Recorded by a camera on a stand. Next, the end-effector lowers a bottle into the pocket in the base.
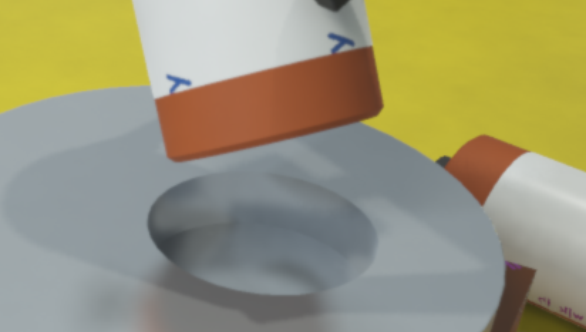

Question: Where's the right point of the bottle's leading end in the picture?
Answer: (377, 115)
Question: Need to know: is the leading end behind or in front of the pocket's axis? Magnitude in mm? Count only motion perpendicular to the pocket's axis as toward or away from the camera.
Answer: in front, 1 mm
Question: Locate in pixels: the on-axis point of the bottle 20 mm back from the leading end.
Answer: (260, 70)
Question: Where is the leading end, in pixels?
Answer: (274, 139)
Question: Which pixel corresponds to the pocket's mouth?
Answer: (261, 228)
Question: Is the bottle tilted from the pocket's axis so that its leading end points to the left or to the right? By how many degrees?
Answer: right, 20 degrees
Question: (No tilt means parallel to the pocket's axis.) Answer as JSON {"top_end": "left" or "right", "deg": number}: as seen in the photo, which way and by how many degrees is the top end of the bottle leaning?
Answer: {"top_end": "left", "deg": 20}
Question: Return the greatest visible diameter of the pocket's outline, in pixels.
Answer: 232 px
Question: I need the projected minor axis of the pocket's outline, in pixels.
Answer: 120 px
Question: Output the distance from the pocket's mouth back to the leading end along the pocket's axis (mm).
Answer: 31 mm
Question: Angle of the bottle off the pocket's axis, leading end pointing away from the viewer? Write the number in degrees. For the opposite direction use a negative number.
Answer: -25
